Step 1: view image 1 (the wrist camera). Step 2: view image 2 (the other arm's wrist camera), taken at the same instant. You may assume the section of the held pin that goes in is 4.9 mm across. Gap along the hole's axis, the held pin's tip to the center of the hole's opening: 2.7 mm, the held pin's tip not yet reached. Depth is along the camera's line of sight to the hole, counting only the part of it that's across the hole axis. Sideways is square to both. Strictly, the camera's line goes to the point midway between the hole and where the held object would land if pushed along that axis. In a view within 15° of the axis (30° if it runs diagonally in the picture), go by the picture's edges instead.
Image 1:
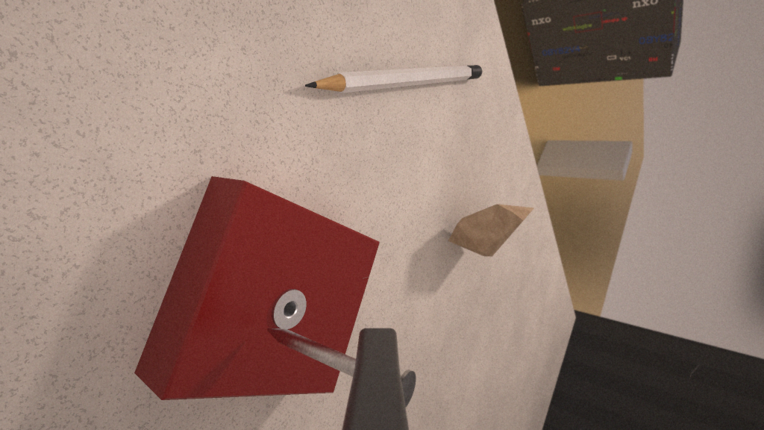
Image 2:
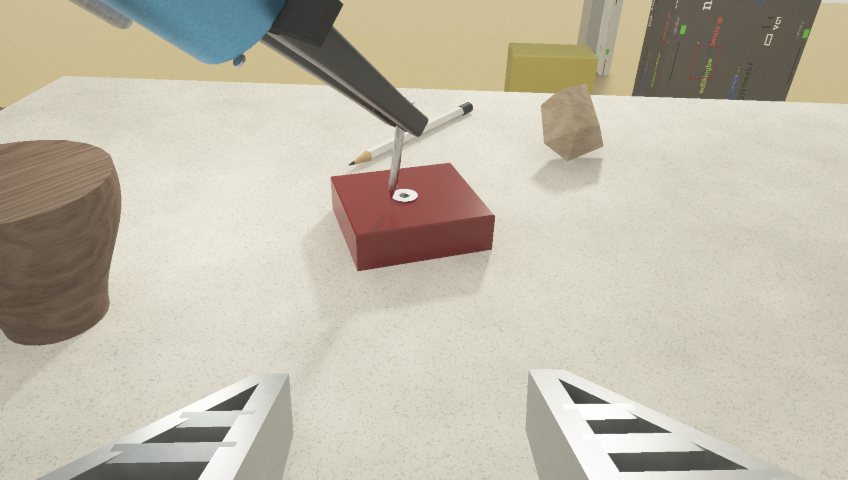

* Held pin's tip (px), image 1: (267, 329)
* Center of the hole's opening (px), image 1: (290, 309)
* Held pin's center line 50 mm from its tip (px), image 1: (393, 385)
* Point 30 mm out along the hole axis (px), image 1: (349, 335)
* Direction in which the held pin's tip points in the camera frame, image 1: [-0.84, -0.16, 0.52]
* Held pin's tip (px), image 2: (391, 198)
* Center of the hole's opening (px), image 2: (404, 195)
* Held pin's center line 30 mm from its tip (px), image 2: (398, 146)
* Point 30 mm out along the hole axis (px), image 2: (404, 144)
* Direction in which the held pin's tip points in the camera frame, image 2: [-0.15, 0.86, 0.50]
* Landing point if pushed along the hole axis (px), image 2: (391, 203)
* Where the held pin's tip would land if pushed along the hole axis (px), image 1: (263, 326)

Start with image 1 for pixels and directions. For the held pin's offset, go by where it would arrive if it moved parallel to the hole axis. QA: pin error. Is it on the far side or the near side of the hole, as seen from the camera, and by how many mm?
Near side, 7.7 mm

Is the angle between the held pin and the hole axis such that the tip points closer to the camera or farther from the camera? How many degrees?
Closer, 7°

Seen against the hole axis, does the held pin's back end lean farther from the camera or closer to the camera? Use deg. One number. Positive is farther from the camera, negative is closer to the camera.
+7

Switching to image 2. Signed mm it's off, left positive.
7.2 mm

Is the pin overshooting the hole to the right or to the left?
left

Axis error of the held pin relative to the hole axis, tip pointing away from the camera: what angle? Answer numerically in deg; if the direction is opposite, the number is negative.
-3

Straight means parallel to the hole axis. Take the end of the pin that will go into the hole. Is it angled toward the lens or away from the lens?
Toward the lens
